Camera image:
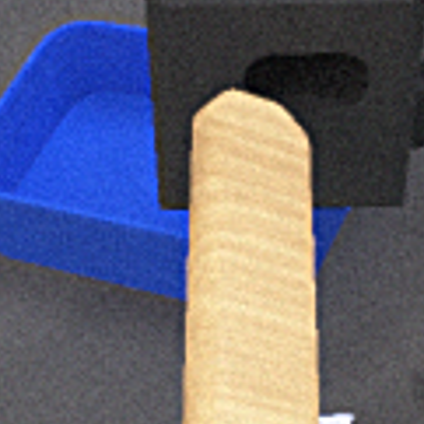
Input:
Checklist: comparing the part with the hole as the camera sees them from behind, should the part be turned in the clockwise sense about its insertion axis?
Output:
No
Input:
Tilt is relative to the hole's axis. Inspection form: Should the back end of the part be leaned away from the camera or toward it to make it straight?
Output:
The back end should be leaned 8° toward the camera.
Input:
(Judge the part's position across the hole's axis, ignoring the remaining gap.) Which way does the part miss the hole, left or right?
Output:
left
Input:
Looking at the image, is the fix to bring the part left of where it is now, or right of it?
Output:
The fix is to bring it right.
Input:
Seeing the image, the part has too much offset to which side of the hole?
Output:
The left
